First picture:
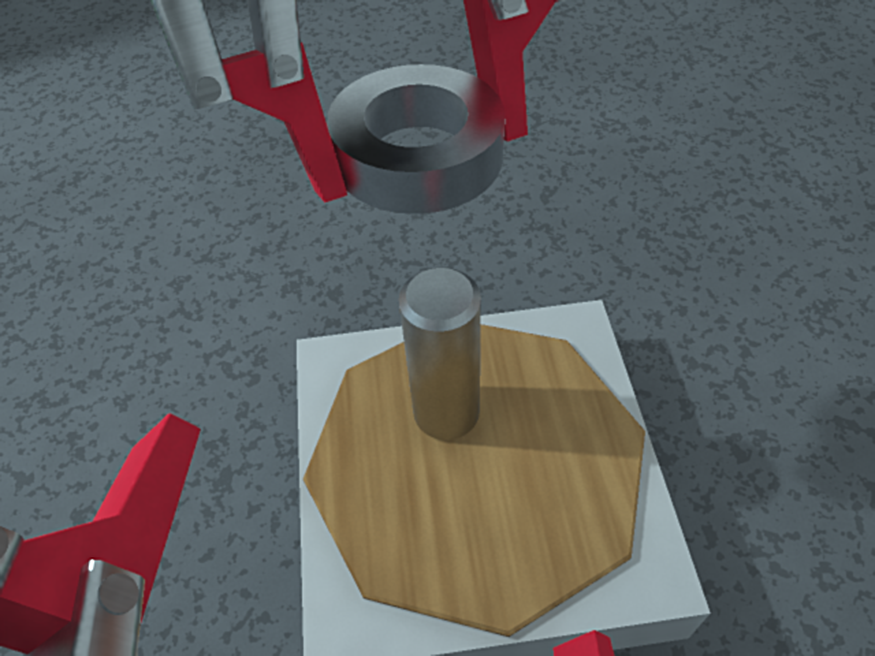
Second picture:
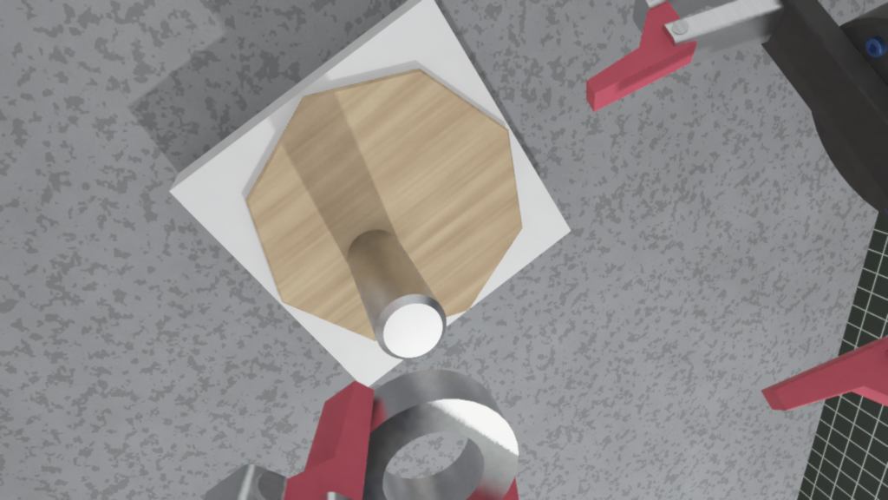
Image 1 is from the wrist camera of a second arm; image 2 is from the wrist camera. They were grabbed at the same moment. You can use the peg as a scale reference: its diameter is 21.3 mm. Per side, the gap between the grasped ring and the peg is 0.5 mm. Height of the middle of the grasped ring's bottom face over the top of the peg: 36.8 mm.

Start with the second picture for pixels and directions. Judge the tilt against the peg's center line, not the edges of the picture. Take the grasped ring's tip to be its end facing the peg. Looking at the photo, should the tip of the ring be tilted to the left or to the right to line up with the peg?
To the left.
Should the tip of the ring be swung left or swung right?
It should be swung left.
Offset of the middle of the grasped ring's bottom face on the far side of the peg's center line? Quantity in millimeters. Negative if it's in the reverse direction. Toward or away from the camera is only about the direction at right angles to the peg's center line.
+4.5
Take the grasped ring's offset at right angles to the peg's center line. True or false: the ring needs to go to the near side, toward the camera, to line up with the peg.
True
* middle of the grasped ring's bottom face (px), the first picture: (418, 157)
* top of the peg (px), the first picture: (439, 293)
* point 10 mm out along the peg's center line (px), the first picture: (437, 267)
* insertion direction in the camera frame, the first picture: [0.04, 0.60, 0.80]
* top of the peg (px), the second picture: (413, 330)
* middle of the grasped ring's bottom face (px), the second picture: (422, 439)
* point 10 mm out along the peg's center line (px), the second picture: (422, 348)
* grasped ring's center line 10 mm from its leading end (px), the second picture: (432, 470)
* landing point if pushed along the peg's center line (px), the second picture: (389, 356)
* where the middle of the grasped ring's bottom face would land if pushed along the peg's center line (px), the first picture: (426, 265)
